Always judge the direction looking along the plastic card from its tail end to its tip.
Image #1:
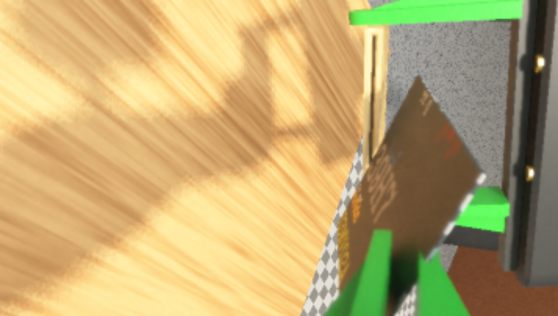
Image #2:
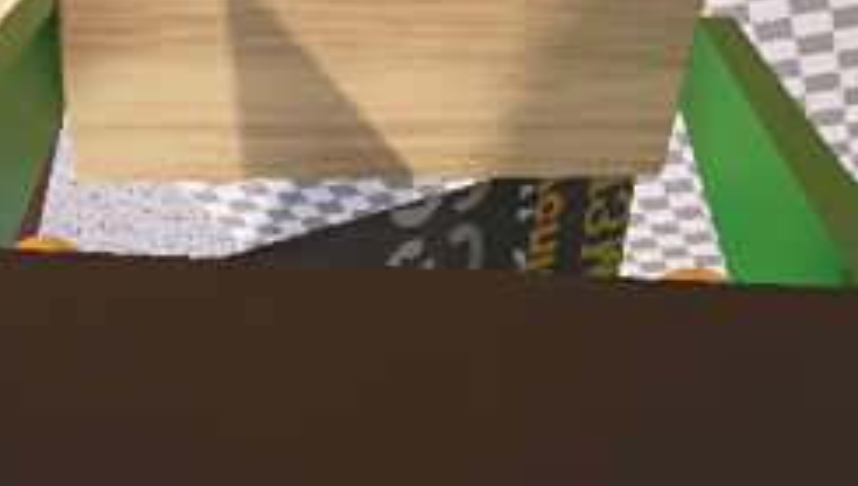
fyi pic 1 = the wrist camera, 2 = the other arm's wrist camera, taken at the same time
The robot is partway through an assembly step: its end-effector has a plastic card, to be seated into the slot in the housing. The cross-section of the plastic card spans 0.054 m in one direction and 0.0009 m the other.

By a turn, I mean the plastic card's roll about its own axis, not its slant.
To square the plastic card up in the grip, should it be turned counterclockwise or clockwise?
counterclockwise
